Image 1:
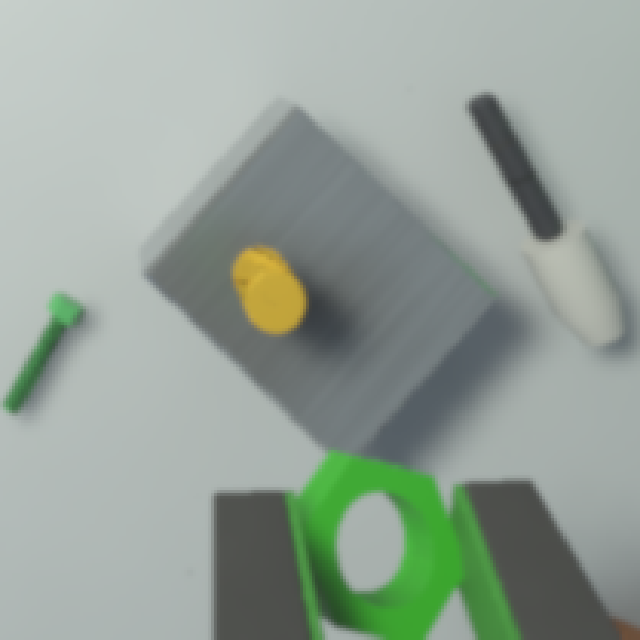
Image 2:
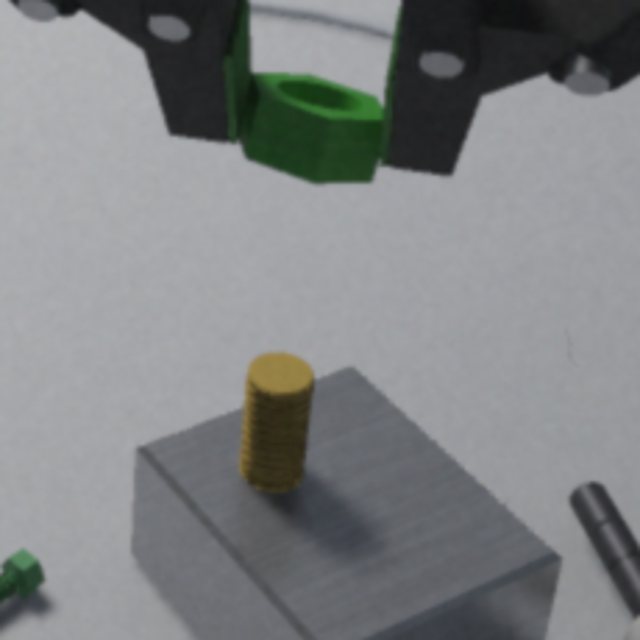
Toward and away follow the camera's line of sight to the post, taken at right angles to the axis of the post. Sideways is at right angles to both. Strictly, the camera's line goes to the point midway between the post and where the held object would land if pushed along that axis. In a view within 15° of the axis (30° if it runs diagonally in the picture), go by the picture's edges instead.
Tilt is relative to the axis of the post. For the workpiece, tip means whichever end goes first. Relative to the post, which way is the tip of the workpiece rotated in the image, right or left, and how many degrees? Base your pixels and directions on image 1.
Left, 14 degrees
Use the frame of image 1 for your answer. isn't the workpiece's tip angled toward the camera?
no
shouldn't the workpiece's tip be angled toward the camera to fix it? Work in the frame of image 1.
yes
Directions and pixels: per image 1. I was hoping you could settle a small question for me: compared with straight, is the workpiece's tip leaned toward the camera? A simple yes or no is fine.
No
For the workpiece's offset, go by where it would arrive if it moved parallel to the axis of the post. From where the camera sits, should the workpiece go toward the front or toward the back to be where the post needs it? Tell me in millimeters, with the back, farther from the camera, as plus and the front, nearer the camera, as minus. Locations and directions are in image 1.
-14 mm
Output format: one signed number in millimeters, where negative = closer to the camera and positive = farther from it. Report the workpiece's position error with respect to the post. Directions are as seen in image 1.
14
